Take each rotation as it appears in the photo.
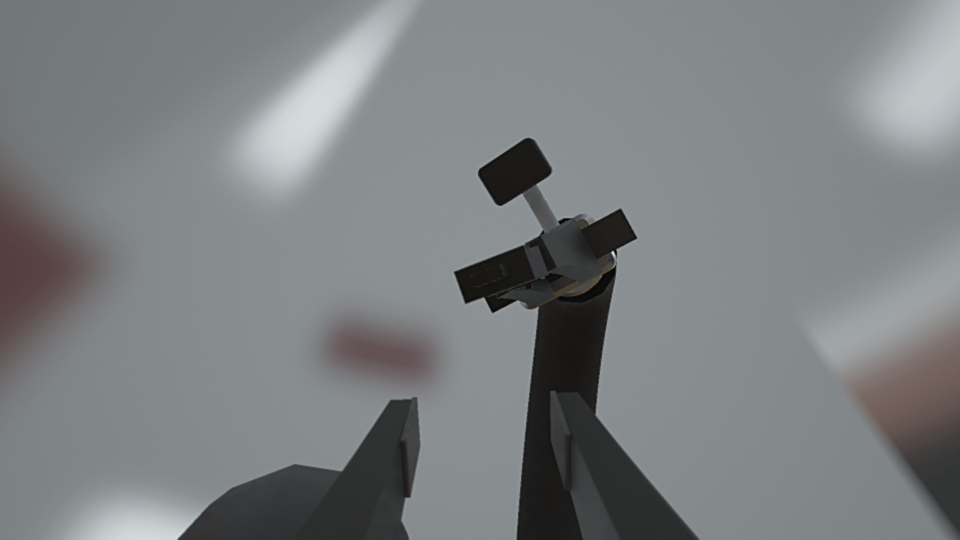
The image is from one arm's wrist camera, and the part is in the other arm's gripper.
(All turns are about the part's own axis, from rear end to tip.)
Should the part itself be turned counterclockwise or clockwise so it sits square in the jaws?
Counterclockwise
